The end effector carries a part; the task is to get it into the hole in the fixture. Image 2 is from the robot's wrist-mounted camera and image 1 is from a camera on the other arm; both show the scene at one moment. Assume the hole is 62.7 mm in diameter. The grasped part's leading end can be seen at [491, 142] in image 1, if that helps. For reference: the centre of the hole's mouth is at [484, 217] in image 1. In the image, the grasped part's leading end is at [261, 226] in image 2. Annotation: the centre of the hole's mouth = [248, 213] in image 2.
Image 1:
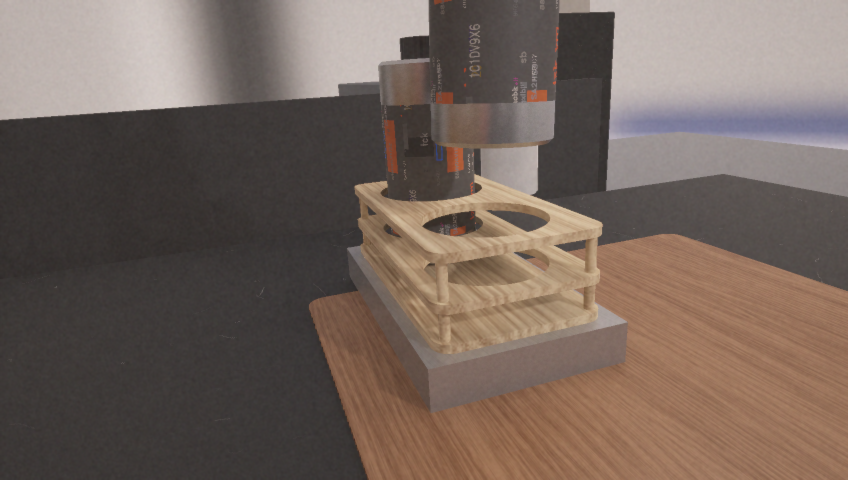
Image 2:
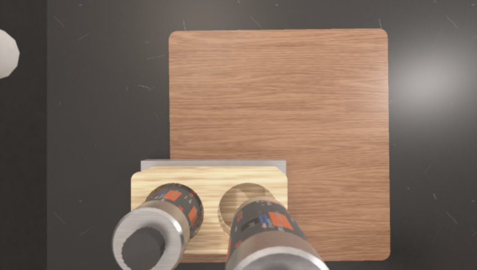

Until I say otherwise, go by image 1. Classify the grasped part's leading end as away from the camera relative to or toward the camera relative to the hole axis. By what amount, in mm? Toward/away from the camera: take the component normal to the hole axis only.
toward, 10 mm

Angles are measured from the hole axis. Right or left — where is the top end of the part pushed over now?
It is pushed over to the right.

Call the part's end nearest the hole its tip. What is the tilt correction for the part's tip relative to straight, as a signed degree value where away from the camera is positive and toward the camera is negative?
+2°

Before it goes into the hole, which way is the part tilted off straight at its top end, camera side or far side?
Far side

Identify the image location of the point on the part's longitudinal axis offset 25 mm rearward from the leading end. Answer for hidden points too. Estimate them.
[492, 83]

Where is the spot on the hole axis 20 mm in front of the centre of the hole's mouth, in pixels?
[483, 177]

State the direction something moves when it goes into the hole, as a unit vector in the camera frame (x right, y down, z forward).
[0.06, 0.95, 0.30]

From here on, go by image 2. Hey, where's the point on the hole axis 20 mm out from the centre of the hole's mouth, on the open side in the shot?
[248, 219]

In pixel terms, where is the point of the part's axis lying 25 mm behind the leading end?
[264, 236]

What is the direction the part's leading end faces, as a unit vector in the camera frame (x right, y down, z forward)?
[0.01, 0.04, 1.00]

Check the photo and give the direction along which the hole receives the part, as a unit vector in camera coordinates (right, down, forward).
[0.00, 0.00, 1.00]

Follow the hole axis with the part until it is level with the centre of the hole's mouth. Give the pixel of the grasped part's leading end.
[258, 213]

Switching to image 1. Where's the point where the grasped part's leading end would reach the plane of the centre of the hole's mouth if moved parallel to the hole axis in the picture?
[493, 223]
